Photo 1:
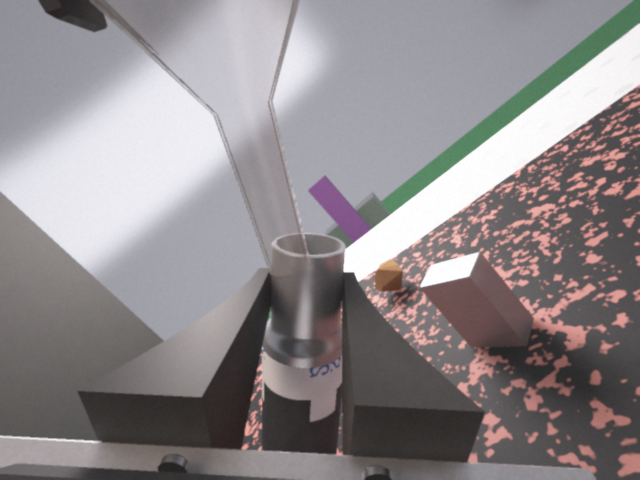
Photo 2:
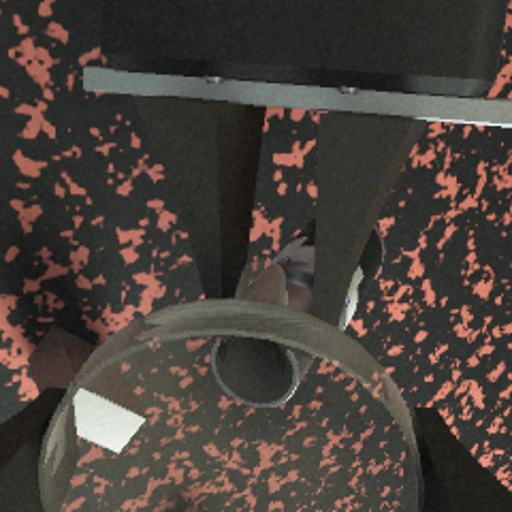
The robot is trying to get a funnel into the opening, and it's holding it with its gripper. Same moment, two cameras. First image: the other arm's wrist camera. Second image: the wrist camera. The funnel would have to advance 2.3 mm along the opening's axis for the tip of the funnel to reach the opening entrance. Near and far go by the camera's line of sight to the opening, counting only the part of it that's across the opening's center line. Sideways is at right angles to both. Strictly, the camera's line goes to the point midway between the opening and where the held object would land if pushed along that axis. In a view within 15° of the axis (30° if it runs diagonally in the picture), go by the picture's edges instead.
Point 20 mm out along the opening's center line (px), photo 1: (311,185)
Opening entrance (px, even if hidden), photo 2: (253,367)
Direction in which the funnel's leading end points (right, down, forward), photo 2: [0.04, -0.46, 0.89]
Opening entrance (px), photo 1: (309,243)
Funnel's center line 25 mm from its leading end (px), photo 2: (256,324)
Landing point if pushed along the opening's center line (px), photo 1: (289,274)
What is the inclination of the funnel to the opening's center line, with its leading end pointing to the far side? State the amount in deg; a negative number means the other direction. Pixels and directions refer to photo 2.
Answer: 11
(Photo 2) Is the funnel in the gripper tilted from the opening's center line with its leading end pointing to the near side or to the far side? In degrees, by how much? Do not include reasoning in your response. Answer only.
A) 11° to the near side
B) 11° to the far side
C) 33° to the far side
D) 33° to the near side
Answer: B
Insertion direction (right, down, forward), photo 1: [-0.05, 0.95, 0.31]
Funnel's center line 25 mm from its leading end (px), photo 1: (262,174)
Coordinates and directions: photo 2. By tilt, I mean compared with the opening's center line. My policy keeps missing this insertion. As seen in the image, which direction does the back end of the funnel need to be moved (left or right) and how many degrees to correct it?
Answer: Left, 13 degrees
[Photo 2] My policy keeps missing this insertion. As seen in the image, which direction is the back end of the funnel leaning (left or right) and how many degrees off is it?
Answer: Right, 13 degrees
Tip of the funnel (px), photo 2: (263,280)
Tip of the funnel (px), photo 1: (289,266)
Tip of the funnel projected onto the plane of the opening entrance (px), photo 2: (266,276)
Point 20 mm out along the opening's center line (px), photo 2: (224,406)
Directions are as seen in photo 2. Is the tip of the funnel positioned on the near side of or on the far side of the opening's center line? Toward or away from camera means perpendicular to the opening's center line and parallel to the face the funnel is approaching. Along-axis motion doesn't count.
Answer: Near side
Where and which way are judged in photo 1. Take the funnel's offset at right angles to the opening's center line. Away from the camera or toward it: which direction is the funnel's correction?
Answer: Away from the camera.
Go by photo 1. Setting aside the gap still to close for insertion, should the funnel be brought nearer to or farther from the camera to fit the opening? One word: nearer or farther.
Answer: farther
